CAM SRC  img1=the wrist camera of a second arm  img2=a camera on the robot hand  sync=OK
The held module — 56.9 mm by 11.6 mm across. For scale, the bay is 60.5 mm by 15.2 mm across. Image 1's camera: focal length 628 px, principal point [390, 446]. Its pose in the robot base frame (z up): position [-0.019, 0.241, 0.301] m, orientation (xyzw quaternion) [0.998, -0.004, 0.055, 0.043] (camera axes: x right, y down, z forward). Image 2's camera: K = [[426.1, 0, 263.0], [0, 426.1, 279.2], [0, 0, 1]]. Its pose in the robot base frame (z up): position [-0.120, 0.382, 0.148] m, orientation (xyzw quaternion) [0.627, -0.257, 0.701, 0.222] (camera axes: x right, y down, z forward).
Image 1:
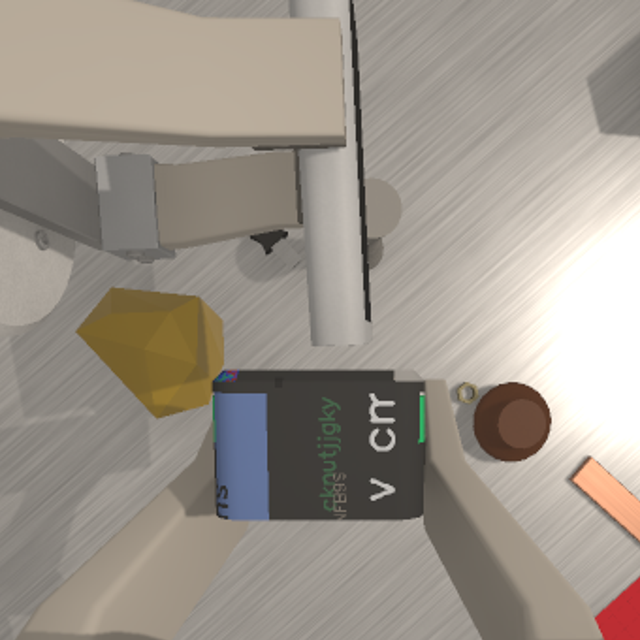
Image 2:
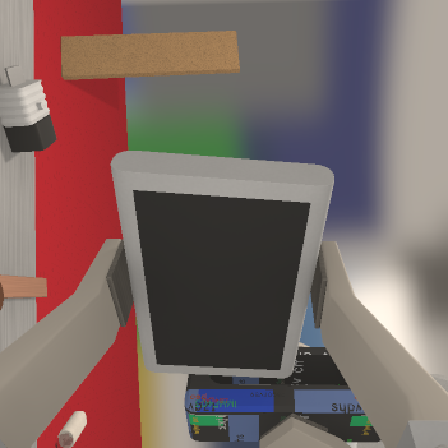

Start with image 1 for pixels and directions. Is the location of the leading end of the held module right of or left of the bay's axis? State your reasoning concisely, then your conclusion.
Leading end at [346, 343], bay at [351, 371]
Gap along the axis ≈ 7.0 mm
Pushed straight in, it lands at [346, 371]
Its miss has a component of 5.0 px left
Scale that way ≈ 4.35 px/mm
Offset = 5.0 / 4.35 = 1.1 mm
Answer: left

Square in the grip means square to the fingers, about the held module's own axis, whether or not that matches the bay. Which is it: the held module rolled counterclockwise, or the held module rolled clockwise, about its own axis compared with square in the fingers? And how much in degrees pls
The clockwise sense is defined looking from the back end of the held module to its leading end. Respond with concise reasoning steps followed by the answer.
Across its leading end, its midline runs from [323, 344] to [369, 342]
Square in the fingers, that would run from [323, 344] to [369, 342]
So it's rolled about 0°
Answer: 0°

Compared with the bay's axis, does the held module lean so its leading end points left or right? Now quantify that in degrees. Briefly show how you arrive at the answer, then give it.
Leading end at [346, 343]
50 mm back along its center line: [334, 127]
If it were straight, that would be at [344, 132]
The difference has a component of 10.3 px left
At about 4.23 px/mm, that's 10.3 / 4.23 = 2.4 mm
Its back end leans asin(2.4 / 50) = 3° that way, so its leading end points right
Answer: right, 3°

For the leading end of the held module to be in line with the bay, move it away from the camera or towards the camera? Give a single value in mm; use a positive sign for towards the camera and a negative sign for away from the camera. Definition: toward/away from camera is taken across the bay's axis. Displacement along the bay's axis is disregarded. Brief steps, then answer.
Image 1: leading end at [346, 343], bay at [351, 371]
Image 2: leading end at [219, 362], bay at [284, 369]
Let g be the gap along the axis, d the offset away from image 1's camera, and s the offset to the right in image 1
s ≈ -1.1 mm
In image 1 it looks 6.9 mm out along the axis: 1.0 g = 6.9
In image 2 it looks -24.8 mm across the axis (right is positive): -0.99 d - 0.17 s = -24.8
Solving: g = 6.9 mm, d = 25.2 mm
Answer: 25.2

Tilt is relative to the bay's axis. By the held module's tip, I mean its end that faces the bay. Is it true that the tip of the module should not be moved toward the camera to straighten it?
No

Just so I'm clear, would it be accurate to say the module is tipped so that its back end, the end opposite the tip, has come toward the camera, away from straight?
Yes
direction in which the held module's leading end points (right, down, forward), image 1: [0.04, 0.98, 0.18]
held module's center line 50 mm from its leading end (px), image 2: [222, 263]
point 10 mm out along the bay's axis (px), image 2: [285, 352]
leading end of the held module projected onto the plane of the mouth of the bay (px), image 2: [220, 374]

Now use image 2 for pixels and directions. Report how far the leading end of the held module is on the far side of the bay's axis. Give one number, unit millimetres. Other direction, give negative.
-2.5

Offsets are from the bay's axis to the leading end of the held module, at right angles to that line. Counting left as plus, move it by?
-25.3 mm

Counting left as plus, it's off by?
25.3 mm

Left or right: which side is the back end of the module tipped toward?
Right

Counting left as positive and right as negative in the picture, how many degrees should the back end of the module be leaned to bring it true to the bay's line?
4°

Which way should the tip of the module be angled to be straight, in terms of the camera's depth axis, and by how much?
Toward the camera, 3°
